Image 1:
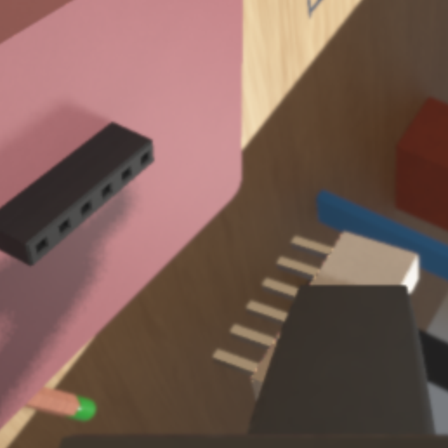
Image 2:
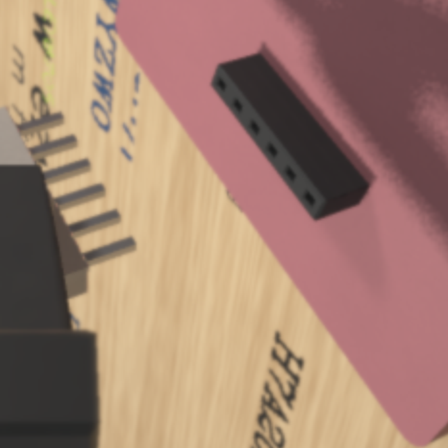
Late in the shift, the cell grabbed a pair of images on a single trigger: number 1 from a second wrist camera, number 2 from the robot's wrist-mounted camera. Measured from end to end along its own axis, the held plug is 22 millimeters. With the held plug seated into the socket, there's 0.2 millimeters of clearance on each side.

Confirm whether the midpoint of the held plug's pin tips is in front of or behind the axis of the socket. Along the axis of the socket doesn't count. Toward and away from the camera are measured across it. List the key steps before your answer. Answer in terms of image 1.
Image 1: leading end at [256, 295], socket at [96, 199]
Image 2: leading end at [96, 176], socket at [262, 139]
Let g be the gap along the axis, d the offset away from image 1's camera, and s the offset downward in image 1
s ≈ 2.6 mm
In image 1 it looks 29.2 mm out along the axis: 0.86 g + 0.51 d = 29.2
In image 2 it looks -2.4 mm across the axis (down is positive): -0.92 d + 0.4 s = -2.4
Solving: g = 31.7 mm, d = 3.7 mm
=> behind

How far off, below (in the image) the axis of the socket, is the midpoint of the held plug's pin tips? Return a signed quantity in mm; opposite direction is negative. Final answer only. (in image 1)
2.6

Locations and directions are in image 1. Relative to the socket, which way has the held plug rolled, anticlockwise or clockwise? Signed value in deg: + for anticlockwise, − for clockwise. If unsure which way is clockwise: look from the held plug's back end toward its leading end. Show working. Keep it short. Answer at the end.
Across its leading end, its midline runs from [213, 359] to [295, 239]
Matched to the socket, that would run from [212, 355] to [295, 243]
So it's rolled about 4° anticlockwise
=> 4

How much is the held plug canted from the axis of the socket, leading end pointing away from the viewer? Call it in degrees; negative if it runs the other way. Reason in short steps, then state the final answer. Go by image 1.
Leading end at [256, 295]
10 mm back along its center line: [311, 314]
If it were straight, that would be at [309, 321]
The difference has a component of 1.0 px toward the viewer
At about 1.75 px/mm, that's 1.0 / 1.75 = 0.6 mm
Its back end leans asin(0.6 / 10) = 3° that way, so its leading end points away from the viewer
=> 3

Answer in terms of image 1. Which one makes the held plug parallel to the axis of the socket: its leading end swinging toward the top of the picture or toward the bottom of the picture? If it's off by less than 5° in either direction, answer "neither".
up

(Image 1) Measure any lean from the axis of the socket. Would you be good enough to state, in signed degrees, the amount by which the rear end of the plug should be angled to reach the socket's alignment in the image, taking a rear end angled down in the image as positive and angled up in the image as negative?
+7°
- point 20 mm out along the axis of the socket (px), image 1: [195, 247]
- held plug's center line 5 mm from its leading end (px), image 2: [65, 186]
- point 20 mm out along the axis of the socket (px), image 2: [158, 173]
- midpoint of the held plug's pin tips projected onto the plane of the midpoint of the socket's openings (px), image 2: [270, 121]
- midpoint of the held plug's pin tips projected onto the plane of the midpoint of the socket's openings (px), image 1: [99, 218]
